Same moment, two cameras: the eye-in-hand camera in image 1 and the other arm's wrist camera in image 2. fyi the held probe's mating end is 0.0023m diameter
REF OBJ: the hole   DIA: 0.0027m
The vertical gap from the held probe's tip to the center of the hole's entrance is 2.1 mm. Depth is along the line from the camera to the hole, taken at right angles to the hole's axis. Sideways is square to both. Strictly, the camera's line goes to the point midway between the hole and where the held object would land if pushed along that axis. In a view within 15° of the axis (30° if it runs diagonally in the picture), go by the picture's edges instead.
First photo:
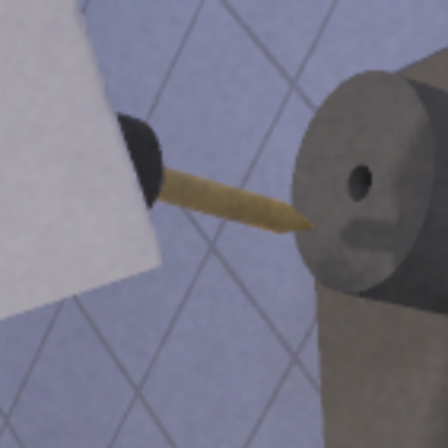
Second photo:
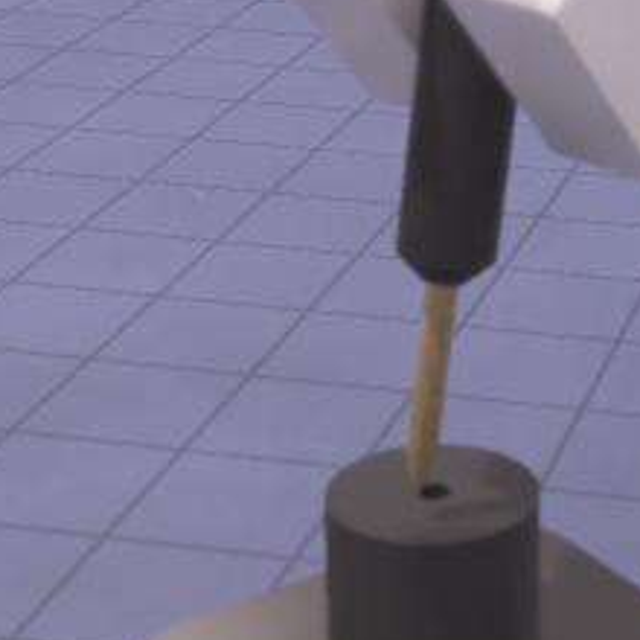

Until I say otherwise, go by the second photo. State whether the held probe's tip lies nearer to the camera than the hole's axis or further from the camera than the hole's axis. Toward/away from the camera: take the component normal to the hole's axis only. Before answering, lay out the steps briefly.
The second photo: tip at (417, 493), hole at (432, 491)
The first photo: tip at (312, 226), hole at (359, 182)
Let g be the gap along the axis, d the offset away from the second photo's camera, and s the offset to the right in the second photo
s ≈ -1.2 mm
In the second photo it looks -0.1 mm out along the axis: 0.89 g + 0.46 d = -0.1
In the first photo it looks 4.0 mm across the axis (down is positive): -0.99 d + 0.12 s = 4.0
Solving: g = 2.1 mm, d = -4.2 mm
Answer: nearer
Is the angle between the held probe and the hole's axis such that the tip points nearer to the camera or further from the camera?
nearer
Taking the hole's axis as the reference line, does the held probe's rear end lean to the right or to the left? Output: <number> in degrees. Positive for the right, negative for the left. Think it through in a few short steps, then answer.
Tip at (417, 493)
30 mm back along its center line: (464, 104)
If it were straight, that would be at (412, 107)
The difference has a component of 51.8 px to the right
At about 14.35 px/mm, that's 51.8 / 14.35 = 3.6 mm
Its rear end leans asin(3.6 / 30) = 7° that way, so its tip points to the left
Answer: 7
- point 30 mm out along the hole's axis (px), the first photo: (9, 87)
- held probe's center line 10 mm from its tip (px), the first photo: (218, 199)
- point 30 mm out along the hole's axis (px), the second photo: (429, 116)
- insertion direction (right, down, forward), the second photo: [-0.03, 0.95, 0.31]
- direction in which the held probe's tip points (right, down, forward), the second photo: [-0.15, 0.96, 0.25]
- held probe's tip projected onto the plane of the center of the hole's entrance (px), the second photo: (417, 518)
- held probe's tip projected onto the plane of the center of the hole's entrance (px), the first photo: (333, 231)
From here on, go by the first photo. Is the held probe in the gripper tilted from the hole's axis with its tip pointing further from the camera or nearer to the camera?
further
